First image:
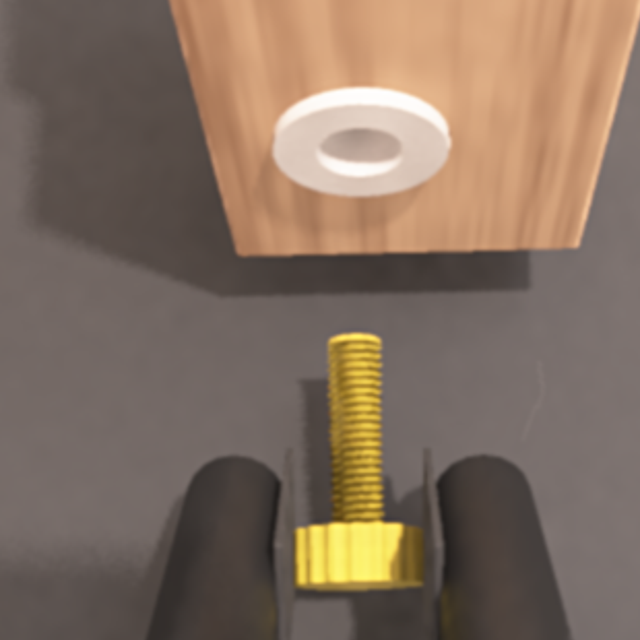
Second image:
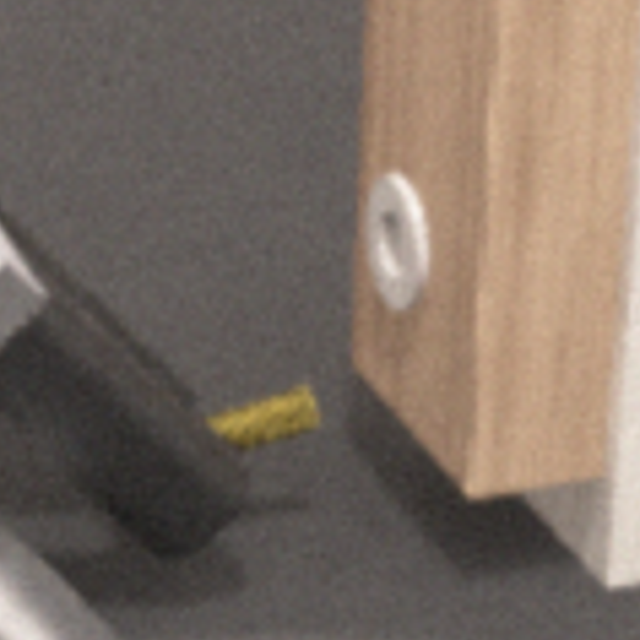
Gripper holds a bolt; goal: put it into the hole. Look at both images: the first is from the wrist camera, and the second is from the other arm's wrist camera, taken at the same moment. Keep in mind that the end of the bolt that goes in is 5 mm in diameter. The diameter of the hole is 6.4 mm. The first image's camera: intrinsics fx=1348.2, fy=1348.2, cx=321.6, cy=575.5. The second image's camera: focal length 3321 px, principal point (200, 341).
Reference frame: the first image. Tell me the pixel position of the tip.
(354, 341)

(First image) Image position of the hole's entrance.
(360, 152)

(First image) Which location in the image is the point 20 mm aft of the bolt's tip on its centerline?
(357, 560)

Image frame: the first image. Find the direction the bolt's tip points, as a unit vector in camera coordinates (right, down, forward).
[-0.02, -1.00, 0.07]

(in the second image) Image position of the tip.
(308, 408)

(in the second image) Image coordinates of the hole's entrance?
(391, 243)

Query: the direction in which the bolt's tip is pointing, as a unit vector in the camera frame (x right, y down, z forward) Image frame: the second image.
[0.93, -0.28, 0.25]

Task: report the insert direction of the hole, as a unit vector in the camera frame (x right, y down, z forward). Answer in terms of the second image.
[0.94, -0.14, 0.31]

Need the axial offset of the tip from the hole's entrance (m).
0.0081 m

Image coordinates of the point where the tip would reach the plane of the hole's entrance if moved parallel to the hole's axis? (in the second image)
(380, 397)

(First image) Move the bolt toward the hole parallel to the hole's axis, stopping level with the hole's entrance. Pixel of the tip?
(354, 258)

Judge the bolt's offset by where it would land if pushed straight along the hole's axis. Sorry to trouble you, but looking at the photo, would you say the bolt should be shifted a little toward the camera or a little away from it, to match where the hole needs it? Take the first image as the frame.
toward

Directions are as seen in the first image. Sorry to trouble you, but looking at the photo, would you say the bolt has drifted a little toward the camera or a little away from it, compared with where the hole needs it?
away

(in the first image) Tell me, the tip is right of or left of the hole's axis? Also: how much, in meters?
Left, 0.0006 m

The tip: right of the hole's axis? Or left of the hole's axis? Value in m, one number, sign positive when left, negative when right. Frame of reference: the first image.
0.0006

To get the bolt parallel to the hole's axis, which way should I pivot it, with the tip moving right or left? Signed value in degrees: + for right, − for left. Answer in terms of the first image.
1.0

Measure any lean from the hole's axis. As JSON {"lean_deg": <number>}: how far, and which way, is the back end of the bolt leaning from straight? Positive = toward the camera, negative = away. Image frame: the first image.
{"lean_deg": -8.8}

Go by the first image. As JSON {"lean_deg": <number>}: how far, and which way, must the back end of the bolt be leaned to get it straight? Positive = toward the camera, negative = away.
{"lean_deg": 8.8}

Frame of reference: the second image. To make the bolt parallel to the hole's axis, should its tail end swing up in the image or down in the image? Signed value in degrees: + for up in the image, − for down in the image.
8.1
